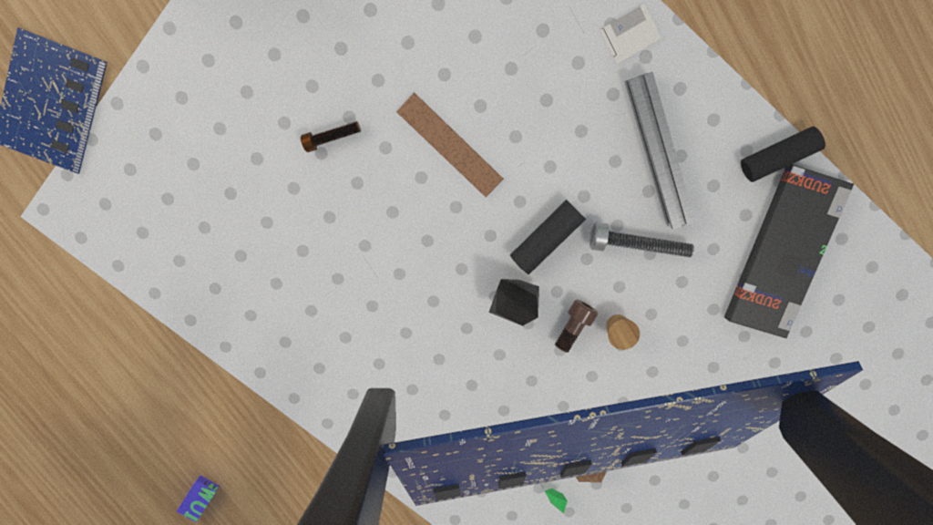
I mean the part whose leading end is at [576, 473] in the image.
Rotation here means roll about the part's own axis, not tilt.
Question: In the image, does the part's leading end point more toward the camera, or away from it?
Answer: Away
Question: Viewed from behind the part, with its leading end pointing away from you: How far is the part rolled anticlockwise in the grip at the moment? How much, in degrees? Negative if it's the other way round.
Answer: 10
